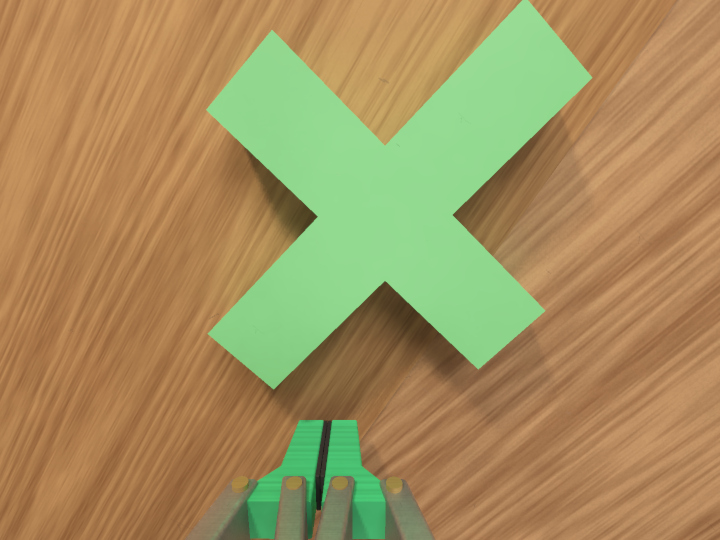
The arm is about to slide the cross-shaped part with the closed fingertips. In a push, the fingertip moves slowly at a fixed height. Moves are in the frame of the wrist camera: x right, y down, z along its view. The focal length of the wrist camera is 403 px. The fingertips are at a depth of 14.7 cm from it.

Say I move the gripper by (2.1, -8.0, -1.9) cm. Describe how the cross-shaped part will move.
It slides along with almost no turn.

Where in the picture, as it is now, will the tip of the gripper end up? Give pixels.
(388, 208)

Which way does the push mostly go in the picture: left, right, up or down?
up

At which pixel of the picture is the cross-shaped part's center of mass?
(383, 212)

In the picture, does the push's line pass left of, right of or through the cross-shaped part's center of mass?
Through it
